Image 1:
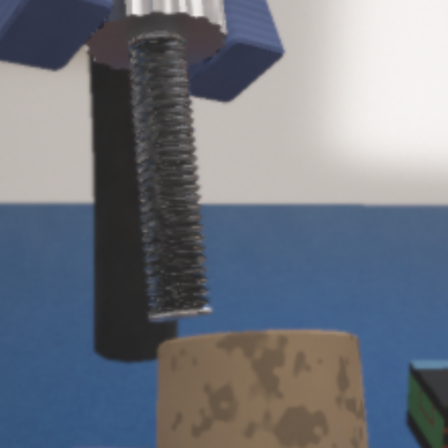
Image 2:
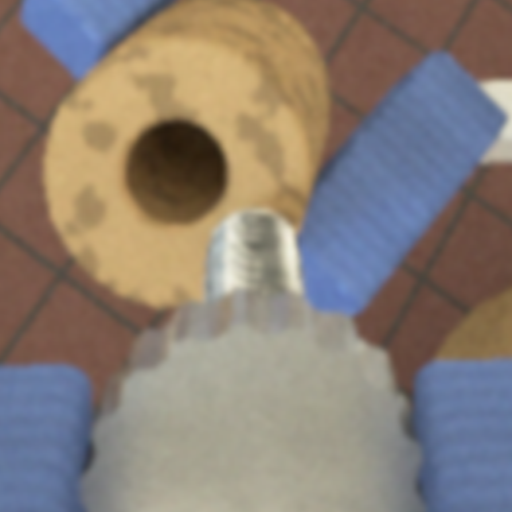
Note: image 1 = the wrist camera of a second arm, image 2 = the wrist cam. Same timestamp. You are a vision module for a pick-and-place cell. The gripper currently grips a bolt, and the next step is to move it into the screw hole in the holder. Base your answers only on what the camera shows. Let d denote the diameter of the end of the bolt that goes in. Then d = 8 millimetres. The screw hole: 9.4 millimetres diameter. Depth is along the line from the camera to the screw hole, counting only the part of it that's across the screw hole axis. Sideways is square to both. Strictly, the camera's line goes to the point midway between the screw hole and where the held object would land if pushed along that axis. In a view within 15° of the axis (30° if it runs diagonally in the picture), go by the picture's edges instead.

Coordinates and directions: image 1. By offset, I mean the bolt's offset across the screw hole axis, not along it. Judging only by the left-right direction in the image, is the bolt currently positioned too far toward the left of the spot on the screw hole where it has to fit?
Yes
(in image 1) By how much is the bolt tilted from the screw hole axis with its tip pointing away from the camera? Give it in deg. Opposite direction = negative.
4
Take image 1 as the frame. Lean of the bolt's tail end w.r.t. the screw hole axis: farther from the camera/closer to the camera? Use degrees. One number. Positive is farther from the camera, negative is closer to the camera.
-4
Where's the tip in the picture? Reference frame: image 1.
[180, 317]
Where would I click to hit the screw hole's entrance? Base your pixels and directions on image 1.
[258, 341]
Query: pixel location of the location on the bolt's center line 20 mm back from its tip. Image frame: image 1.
[166, 157]
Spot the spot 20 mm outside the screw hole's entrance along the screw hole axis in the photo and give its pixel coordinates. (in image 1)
[252, 181]
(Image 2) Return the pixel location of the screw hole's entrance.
[175, 173]
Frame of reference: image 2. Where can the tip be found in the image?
[253, 252]
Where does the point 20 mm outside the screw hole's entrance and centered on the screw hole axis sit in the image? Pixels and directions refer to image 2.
[128, 246]
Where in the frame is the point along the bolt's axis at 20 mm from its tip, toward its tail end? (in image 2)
[253, 345]
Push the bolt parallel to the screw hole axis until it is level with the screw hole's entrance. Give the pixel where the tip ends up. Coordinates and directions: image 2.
[257, 241]
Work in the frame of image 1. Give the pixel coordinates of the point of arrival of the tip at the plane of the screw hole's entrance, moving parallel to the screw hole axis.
[180, 344]
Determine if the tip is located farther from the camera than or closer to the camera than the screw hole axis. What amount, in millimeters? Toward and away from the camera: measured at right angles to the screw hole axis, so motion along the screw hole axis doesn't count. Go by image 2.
1.9 mm farther
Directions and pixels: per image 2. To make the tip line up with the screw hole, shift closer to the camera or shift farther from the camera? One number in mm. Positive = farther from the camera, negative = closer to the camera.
-1.9
